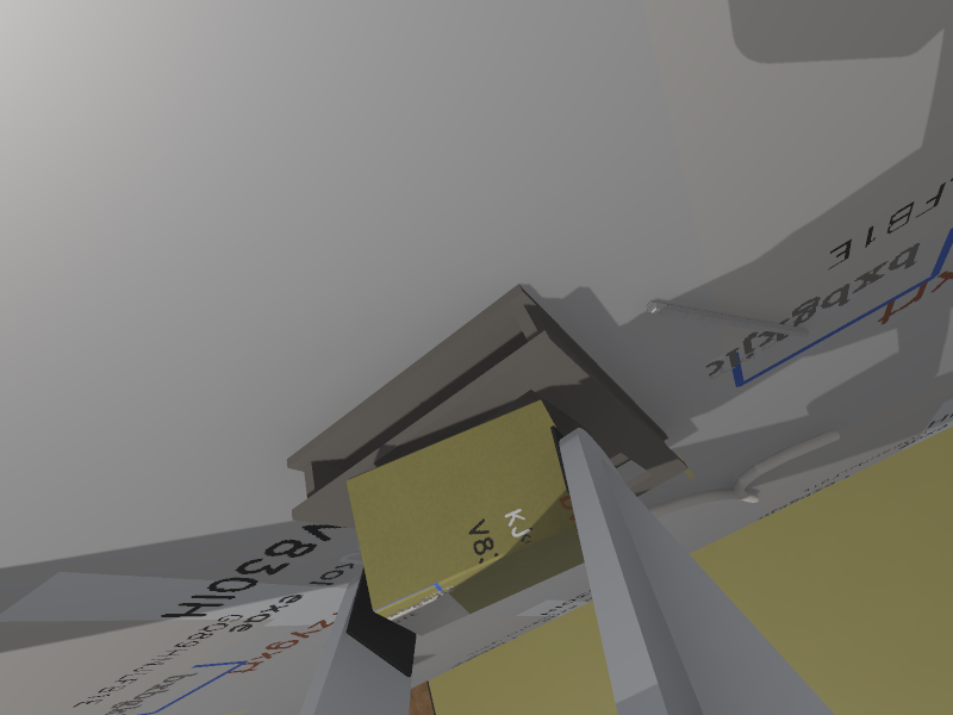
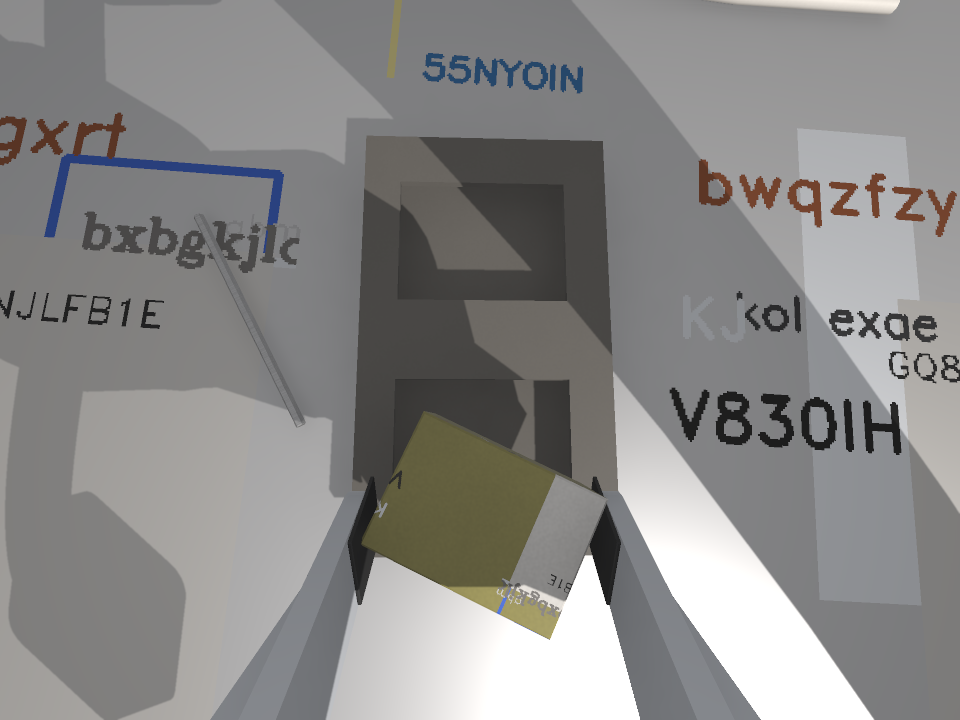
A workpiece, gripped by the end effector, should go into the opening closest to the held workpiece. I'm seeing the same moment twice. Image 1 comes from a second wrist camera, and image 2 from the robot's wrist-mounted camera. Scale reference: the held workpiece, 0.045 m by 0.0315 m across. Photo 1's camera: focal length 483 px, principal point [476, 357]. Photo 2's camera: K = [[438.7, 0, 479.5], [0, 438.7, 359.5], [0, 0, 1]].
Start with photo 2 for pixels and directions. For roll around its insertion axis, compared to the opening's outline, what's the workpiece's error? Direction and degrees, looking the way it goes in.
Clockwise 25.2°

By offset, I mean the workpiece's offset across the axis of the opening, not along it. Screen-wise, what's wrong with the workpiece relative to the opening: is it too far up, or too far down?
It's too far down on the screen.

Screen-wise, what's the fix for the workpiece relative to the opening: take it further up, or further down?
Take it further up on the screen.

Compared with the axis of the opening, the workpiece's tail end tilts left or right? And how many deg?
left, 2.0°

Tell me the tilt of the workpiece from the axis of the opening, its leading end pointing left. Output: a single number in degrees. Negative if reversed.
-2.0

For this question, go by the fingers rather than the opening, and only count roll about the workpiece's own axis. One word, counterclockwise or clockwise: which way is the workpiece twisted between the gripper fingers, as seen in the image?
clockwise

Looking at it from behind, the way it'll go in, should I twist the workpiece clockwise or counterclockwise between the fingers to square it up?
counterclockwise

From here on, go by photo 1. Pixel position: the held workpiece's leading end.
[458, 467]

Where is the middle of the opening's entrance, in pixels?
[485, 465]

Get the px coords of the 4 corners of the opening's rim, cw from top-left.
[365, 500], [531, 389], [593, 433], [453, 519]

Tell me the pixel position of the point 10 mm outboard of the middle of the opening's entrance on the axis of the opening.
[498, 499]

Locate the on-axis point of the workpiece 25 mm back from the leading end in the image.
[497, 569]

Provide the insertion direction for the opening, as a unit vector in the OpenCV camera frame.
[-0.32, -0.74, 0.60]

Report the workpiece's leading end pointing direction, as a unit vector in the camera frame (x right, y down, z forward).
[-0.34, -0.72, 0.61]

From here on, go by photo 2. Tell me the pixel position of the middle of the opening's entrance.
[482, 444]

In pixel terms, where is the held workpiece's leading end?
[483, 499]

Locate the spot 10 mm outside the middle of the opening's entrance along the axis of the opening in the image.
[484, 446]

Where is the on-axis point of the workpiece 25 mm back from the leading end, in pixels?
[484, 519]

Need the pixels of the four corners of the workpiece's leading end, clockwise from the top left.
[436, 415], [578, 483], [533, 588], [388, 516]

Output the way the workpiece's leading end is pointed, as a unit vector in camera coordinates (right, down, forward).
[0.00, 0.14, 0.99]

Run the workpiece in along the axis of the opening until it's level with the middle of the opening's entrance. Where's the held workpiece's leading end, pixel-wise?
[482, 497]

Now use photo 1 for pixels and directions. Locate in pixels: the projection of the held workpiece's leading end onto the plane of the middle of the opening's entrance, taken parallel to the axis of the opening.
[453, 452]
